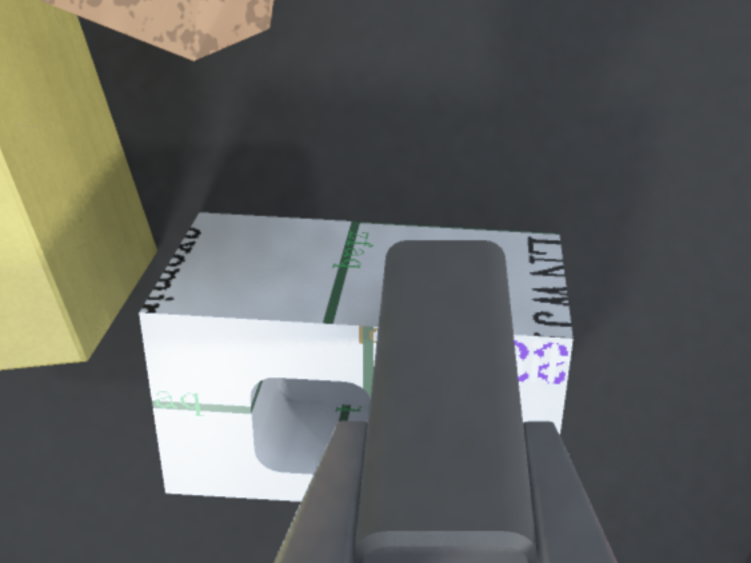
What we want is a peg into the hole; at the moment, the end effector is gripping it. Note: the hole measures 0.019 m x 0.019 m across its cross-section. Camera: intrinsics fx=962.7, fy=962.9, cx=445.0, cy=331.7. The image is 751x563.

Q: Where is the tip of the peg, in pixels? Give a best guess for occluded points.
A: (445, 288)

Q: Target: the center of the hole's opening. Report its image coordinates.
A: (312, 428)

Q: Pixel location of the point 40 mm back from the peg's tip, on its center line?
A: (445, 481)

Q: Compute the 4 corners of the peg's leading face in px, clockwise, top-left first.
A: (391, 242), (499, 242), (496, 332), (394, 332)

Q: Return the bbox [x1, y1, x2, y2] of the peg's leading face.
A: [391, 242, 499, 332]

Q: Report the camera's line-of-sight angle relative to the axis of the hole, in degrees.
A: 39.2°

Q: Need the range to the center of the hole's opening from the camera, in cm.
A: 15.4 cm

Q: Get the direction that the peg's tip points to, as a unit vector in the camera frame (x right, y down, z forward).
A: [0.00, -0.55, 0.83]

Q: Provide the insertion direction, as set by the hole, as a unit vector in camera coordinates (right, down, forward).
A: [0.04, -0.53, 0.84]

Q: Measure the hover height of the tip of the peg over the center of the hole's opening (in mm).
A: 1 mm

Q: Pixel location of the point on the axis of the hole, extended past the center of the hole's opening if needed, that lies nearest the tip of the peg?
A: (311, 430)

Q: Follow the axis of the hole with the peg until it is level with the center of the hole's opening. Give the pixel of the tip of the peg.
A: (445, 286)

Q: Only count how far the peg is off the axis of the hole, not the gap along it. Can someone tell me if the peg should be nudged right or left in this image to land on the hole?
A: It should be nudged left.

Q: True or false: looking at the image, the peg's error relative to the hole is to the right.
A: True

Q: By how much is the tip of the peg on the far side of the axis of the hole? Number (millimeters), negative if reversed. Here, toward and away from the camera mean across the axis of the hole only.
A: -30

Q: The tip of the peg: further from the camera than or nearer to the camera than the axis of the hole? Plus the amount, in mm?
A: Nearer, 30 mm

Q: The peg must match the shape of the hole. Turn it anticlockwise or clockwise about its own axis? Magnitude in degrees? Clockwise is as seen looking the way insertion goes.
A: Clockwise, 2.5°

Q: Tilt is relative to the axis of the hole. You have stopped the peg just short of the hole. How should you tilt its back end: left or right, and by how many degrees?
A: Left, 2.6°

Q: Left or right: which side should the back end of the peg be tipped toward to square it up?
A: Left
